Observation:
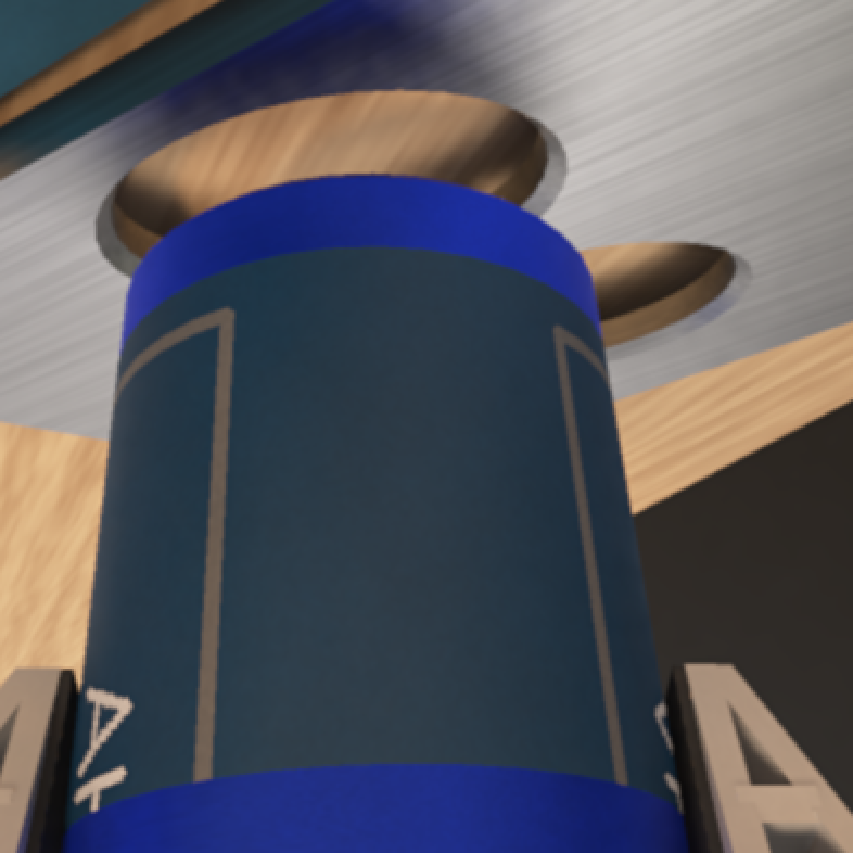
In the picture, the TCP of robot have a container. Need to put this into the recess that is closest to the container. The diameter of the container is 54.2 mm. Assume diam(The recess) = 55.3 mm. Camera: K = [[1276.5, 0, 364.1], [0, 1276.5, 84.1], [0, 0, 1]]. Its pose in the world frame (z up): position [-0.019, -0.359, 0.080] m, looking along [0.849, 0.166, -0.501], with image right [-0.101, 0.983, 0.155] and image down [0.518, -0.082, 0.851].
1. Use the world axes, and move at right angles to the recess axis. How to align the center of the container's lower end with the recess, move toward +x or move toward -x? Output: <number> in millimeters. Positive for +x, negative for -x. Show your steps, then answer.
Move to the right ≈ -1.3 mm, along [-0.15, 0.99, 0.00]
Move away from the viewer ≈ 3.9 mm, along [0.99, 0.15, 0.00]
x: -1.3 × -0.15 + 3.9 × 0.99 = 4.1 mm
Answer: 4.1

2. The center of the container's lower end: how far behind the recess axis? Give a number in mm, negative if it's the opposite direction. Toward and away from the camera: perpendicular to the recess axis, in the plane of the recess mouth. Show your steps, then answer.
Leading end at (360, 303), recess at (335, 213)
Gap along the axis ≈ 13.7 mm
Pushed straight in, it lands at (343, 198)
Its miss has a component of 13.4 px toward the viewer
Scale that way ≈ 3.4 px/mm
Offset = 13.4 / 3.4 = 3.9 mm
Answer: -3.9

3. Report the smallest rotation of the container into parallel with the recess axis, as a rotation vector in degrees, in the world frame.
[-8, 10, 0]

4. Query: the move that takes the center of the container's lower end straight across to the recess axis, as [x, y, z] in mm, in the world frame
[4.1, -0.7, 0.0]

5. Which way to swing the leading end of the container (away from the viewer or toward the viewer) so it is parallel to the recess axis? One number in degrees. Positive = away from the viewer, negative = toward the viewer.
-11

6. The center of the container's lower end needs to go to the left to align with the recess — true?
yes

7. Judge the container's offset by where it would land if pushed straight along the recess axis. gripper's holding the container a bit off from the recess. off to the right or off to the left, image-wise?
to the right

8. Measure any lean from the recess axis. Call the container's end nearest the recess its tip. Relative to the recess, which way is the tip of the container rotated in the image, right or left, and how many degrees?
Right, 7 degrees

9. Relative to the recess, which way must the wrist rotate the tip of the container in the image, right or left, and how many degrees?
Left, 7 degrees
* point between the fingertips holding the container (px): (373, 704)
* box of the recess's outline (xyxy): [113, 100, 550, 299]
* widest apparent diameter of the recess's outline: 444 px
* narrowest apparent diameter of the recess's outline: 187 px
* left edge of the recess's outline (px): (117, 249)
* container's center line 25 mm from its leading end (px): (365, 509)
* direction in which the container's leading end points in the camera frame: [-0.02, -0.75, 0.66]
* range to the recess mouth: 16.1 cm
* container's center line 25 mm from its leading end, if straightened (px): (396, 520)
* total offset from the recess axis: 4.1 mm
